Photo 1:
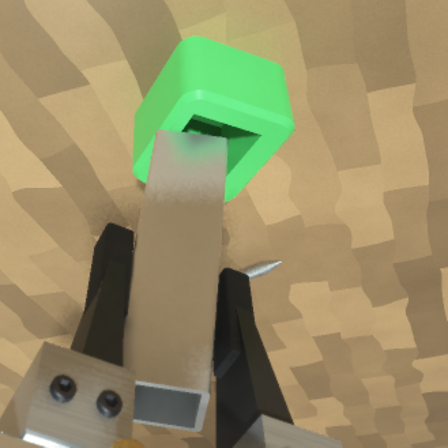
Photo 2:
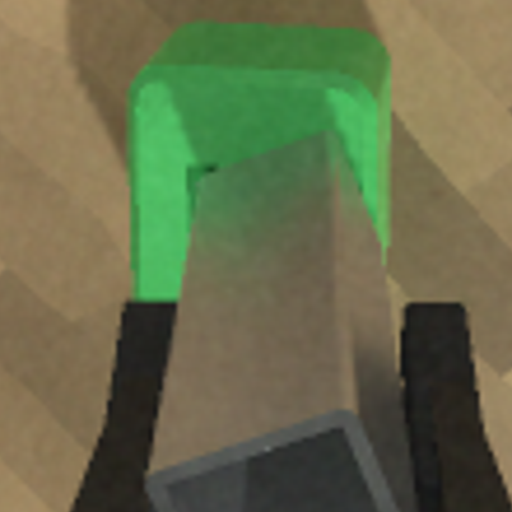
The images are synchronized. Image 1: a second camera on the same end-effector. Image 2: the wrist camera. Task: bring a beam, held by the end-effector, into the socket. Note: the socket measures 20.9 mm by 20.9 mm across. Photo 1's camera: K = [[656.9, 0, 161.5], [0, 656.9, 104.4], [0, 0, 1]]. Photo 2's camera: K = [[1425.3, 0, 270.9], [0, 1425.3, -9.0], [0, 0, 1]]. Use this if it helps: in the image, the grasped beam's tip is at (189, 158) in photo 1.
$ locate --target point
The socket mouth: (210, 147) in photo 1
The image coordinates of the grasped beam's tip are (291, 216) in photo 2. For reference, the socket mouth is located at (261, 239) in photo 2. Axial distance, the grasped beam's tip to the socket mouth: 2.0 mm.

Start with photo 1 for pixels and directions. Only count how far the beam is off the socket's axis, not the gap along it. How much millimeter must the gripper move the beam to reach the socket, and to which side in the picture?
6.1 mm to the right
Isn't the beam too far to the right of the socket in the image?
No
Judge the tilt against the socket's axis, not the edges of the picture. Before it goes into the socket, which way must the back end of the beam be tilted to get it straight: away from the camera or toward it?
The back end must be tilted 4° away from the camera.
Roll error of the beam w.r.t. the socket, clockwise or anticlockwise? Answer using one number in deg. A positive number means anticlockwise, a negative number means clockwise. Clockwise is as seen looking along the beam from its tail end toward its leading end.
+22
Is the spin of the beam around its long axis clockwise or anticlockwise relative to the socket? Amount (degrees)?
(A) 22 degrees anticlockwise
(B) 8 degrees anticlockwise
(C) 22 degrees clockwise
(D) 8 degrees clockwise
A
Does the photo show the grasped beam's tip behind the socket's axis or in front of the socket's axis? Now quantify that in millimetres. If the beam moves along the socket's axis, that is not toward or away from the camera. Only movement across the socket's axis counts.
behind, 1.8 mm
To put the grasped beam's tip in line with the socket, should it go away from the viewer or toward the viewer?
toward
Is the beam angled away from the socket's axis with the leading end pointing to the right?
yes
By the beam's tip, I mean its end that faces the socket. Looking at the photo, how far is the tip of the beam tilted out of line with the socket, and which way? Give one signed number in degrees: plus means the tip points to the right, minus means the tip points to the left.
7°
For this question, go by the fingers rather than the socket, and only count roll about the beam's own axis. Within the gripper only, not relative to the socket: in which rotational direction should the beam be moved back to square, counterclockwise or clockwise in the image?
Clockwise
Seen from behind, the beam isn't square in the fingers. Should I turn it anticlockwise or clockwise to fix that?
clockwise
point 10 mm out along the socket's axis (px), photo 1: (212, 175)
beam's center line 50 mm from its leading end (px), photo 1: (168, 320)
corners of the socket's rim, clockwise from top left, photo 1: (193, 113), (261, 135), (225, 177), (161, 159)
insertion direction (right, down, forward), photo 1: [-0.01, -0.72, 0.69]
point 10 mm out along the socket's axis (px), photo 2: (248, 271)
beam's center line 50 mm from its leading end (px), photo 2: (288, 416)
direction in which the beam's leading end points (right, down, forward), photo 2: [0.02, -0.25, 0.97]
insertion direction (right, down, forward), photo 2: [0.16, -0.25, 0.95]
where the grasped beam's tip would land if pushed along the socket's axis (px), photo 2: (293, 211)
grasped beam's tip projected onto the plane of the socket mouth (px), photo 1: (189, 152)
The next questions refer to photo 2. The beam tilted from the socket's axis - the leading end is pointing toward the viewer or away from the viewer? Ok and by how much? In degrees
away, 3 degrees
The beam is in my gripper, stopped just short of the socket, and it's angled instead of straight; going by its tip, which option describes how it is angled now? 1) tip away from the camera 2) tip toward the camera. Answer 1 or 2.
1
